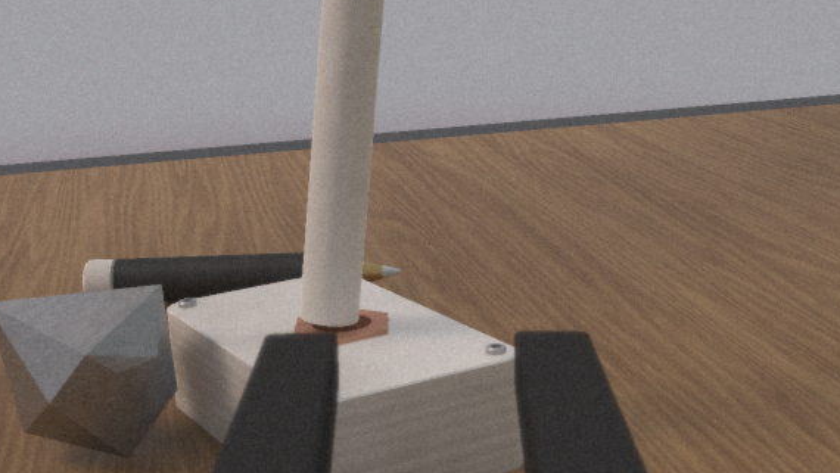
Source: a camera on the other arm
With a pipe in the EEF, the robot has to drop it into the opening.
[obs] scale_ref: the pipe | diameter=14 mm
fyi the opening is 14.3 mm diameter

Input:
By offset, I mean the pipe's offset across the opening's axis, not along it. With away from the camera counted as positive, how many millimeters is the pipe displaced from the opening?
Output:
-2.1 mm
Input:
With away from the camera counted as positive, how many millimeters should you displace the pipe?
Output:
2.1 mm
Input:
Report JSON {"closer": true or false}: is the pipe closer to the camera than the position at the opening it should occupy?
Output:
{"closer": true}
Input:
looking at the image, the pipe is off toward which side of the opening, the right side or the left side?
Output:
the left side
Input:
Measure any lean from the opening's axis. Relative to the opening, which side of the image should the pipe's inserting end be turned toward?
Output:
Right
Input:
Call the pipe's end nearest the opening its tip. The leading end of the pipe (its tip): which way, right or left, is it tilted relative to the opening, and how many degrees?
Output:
Left, 8°
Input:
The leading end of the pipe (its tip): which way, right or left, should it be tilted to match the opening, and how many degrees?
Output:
Right, 8°
